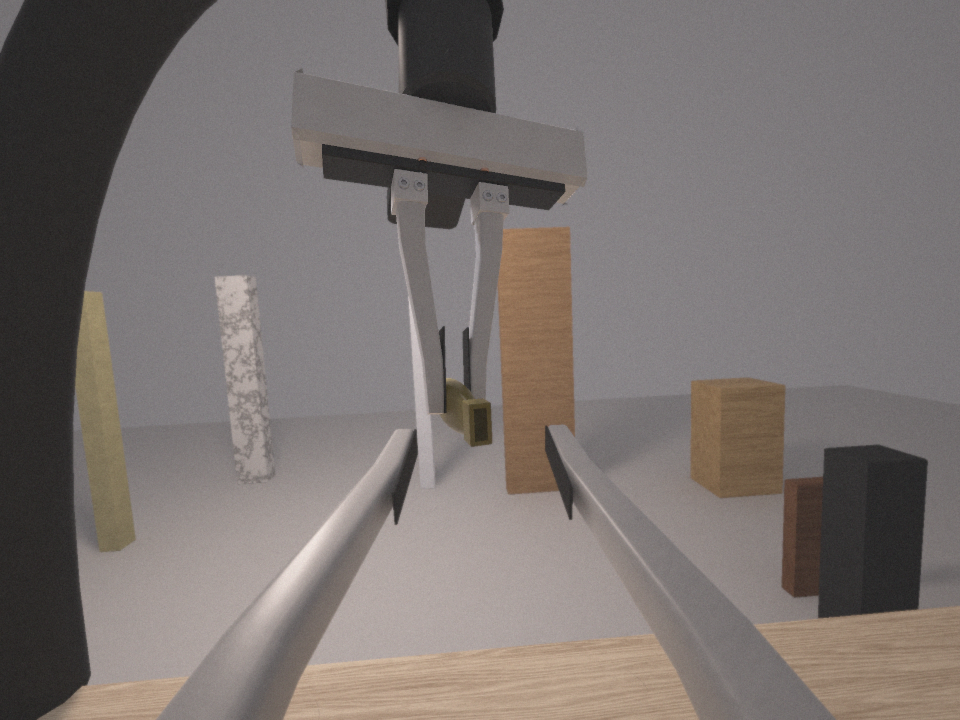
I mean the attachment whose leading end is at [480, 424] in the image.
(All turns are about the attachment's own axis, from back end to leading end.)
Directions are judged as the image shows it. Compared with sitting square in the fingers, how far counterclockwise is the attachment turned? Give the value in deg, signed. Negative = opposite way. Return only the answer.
6
